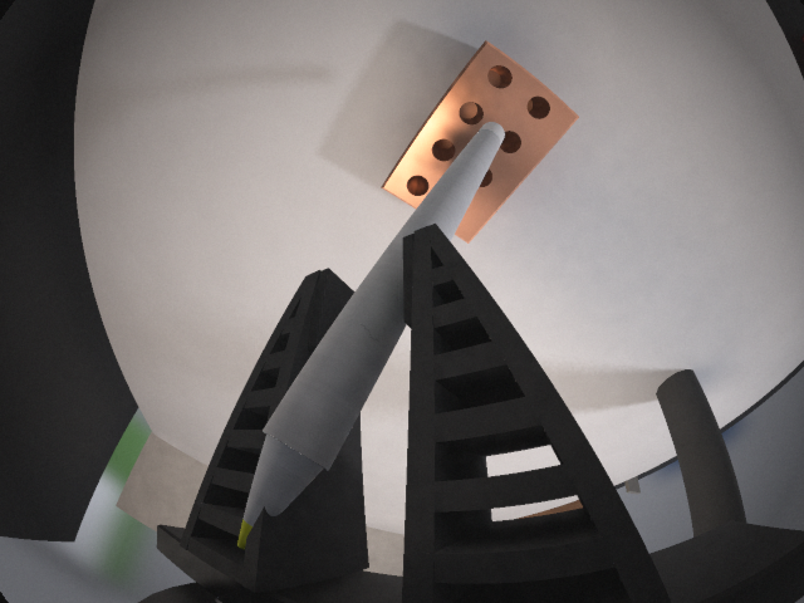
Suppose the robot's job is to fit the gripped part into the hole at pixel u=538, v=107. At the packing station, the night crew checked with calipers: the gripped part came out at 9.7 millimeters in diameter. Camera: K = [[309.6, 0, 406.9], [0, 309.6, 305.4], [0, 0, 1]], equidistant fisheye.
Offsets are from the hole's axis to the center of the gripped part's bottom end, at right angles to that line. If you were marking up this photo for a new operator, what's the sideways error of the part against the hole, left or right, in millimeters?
Left, 25.3 mm
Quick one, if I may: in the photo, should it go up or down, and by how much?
Up, 12.8 mm
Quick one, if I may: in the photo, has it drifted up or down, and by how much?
Down, 12.8 mm
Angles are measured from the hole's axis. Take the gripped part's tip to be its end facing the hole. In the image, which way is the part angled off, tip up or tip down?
Tip up
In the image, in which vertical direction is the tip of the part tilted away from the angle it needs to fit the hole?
Up
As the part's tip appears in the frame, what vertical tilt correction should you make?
Tip tilted down
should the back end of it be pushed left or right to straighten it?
right
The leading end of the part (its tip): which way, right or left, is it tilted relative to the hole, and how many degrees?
Right, 16°
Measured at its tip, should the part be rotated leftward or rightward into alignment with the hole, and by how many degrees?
Leftward, 16°
